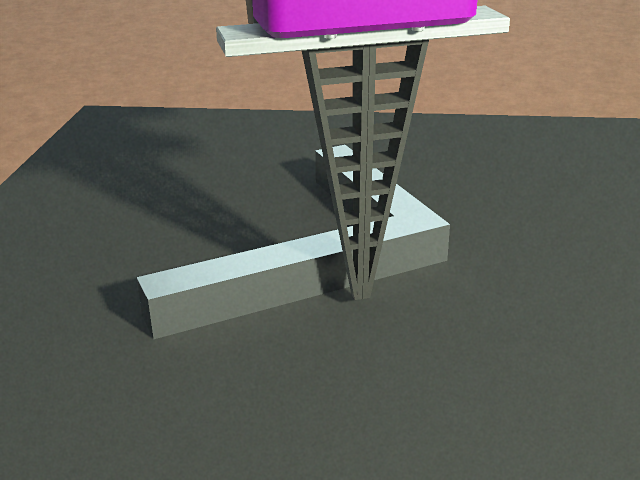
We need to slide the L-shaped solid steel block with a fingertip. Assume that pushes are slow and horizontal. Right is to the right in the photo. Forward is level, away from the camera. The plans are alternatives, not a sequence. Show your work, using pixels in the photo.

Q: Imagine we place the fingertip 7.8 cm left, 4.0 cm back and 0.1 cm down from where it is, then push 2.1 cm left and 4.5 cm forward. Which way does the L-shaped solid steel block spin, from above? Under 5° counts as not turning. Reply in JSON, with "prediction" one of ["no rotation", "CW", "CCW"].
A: Center of mass: (329, 236)
Path: (177, 351) to (147, 293)
Looking along the push, its line passes 9.6 cm left of the center of mass.
Pushing on the left turns it clockwise.
Answer: {"prediction": "CW"}

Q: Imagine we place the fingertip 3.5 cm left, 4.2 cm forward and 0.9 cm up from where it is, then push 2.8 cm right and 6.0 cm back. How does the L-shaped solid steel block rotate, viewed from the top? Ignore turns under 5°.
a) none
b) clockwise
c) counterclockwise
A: Center of mass: (329, 236)
Path: (287, 234) to (348, 300)
Looking along the push, its line passes 2.1 cm right of the center of mass.
Pushing on the right turns it counterclockwise.
Answer: c

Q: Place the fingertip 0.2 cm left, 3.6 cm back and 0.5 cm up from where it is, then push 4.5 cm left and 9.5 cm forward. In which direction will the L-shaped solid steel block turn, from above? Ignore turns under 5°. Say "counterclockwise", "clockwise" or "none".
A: Center of mass: (329, 236)
Path: (359, 333) to (265, 226)
Looking along the push, its line passes 2.5 cm left of the center of mass.
Pushing on the left turns it clockwise.
Answer: clockwise

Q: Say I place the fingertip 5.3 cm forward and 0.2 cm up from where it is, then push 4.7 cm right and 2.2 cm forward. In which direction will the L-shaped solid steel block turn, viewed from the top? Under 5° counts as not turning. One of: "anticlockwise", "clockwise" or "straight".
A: Center of mass: (329, 236)
Path: (355, 235) to (440, 214)
Looking along the push, its line passes 0.1 cm right of the center of mass.
That leaves almost no lever to turn it.
Answer: straight

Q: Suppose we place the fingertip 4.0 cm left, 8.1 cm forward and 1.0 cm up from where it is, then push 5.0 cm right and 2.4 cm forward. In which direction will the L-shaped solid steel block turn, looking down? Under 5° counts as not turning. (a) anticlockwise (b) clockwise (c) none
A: Center of mass: (329, 236)
Path: (280, 199) to (370, 179)
Looking along the push, its line passes 4.1 cm left of the center of mass.
Pushing on the left turns it clockwise.
Answer: b

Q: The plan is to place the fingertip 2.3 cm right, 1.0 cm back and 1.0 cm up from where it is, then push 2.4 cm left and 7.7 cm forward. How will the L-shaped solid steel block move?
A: Center of mass: (329, 236)
Path: (413, 289) to (352, 211)
Looking along the push, its line passes 1.7 cm right of the center of mass.
Pushing on the right turns it counterclockwise.
Answer: It slides, and turns counterclockwise by about 20° (seen from above).
